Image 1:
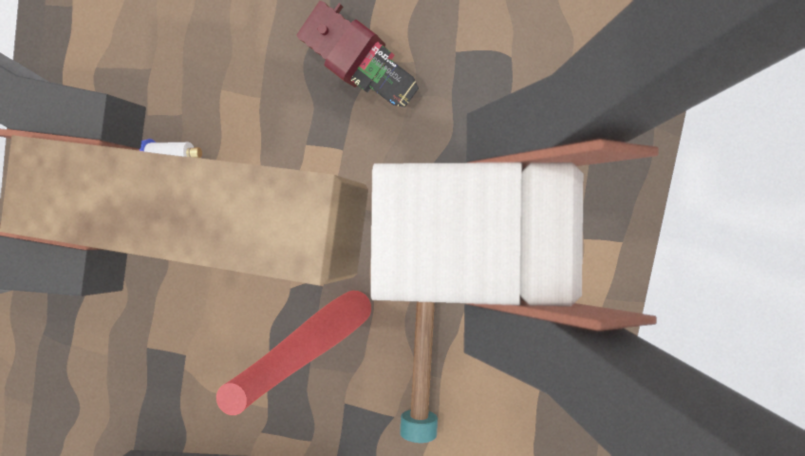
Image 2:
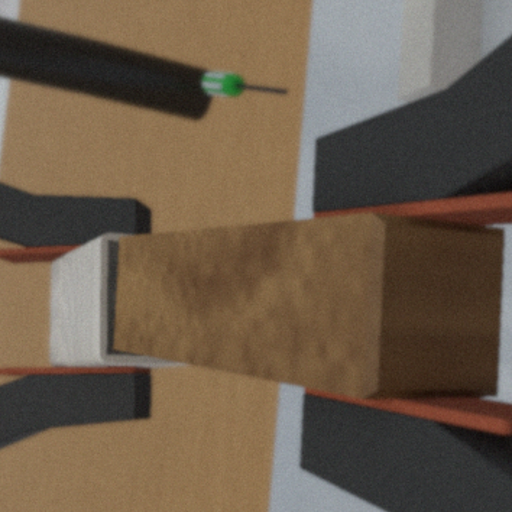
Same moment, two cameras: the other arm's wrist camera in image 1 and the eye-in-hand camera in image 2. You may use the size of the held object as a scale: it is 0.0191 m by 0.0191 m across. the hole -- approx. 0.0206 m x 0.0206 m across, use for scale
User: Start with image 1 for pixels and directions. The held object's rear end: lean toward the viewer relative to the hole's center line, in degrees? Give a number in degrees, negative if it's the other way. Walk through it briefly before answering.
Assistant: Tip at [349, 231]
50 mm back along its center line: [119, 198]
If it were straight, that would be at [108, 228]
The difference has a component of 8.4 px away from the viewer
At about 3.26 px/mm, that's 8.4 / 3.26 = 2.6 mm
Its rear end leans asin(2.6 / 50) = 3° that way, so its tip points toward the viewer
=> -3

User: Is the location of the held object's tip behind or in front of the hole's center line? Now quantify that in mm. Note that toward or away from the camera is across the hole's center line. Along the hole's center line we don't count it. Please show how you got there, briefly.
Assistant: Image 1: tip at [349, 231], hole at [385, 231]
Image 2: tip at [165, 295], hole at [160, 299]
Let g be the gap along the axis, d the offset away from image 1's camera, and s the offset downward in image 1
s ≈ 0.0 mm
In image 1 it looks 6.6 mm out along the axis: 0.98 g - 0.2 d = 6.6
In image 2 it looks 0.9 mm out along the axis: 0.39 g + 0.88 d + 0.25 s = 0.9
Solving: g = 6.4 mm, d = -1.8 mm
=> 1.8 mm in front

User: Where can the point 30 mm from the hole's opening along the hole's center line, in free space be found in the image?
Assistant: [235, 229]

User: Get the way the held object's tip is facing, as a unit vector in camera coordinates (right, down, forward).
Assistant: [0.97, 0.14, -0.22]

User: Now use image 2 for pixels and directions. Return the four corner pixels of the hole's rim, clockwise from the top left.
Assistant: [107, 240], [211, 247], [211, 356], [106, 355]

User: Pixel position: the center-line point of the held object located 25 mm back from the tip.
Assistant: [236, 299]

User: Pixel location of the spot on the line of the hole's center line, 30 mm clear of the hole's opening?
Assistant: [235, 279]

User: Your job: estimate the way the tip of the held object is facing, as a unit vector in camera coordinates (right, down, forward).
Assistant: [-0.49, -0.01, 0.87]

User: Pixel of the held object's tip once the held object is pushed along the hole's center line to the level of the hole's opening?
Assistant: [151, 299]

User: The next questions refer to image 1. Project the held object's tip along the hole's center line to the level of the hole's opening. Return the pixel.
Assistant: [383, 231]
